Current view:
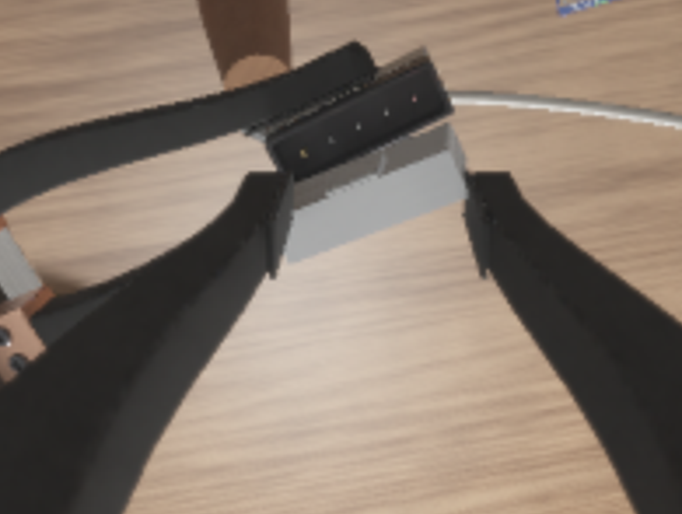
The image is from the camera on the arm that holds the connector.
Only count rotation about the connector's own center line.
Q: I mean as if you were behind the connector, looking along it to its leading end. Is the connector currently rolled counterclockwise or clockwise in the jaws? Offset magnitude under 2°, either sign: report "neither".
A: Counterclockwise
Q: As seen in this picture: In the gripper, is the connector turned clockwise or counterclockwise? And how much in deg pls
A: 25° counterclockwise
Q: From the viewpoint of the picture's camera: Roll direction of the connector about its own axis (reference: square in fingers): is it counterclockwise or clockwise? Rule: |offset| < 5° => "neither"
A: Counterclockwise
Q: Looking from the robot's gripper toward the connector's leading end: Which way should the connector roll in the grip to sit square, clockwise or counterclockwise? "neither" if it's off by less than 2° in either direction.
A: Clockwise
